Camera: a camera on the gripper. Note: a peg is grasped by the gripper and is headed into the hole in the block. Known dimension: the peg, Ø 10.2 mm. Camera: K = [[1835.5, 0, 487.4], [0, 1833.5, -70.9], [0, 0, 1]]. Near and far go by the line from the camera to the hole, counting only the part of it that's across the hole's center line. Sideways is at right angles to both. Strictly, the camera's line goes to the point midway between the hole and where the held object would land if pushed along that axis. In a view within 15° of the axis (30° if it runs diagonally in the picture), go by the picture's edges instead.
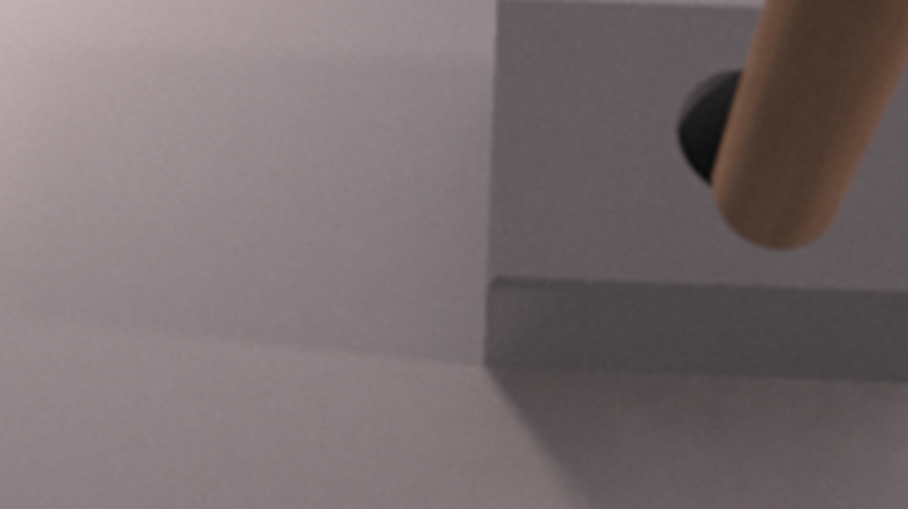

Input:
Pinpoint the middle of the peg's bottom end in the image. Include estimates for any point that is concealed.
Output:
(774, 195)
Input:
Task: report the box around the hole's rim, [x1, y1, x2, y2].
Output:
[677, 69, 816, 198]
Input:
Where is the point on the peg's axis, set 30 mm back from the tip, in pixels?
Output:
(835, 33)
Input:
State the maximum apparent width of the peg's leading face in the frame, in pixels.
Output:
97 px
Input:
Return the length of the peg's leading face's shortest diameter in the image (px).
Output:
87 px
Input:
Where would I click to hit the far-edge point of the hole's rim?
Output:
(768, 74)
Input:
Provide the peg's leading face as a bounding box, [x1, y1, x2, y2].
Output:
[726, 151, 821, 240]
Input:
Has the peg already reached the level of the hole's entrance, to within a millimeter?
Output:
No
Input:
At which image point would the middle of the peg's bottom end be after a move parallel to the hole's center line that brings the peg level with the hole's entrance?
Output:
(750, 255)
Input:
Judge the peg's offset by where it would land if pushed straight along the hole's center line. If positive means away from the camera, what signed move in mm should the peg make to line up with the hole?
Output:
+10.9 mm
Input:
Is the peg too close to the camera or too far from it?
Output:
Too close
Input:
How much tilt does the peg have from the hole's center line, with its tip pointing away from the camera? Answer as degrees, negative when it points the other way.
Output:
+1
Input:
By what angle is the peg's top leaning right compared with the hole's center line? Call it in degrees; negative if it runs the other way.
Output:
0
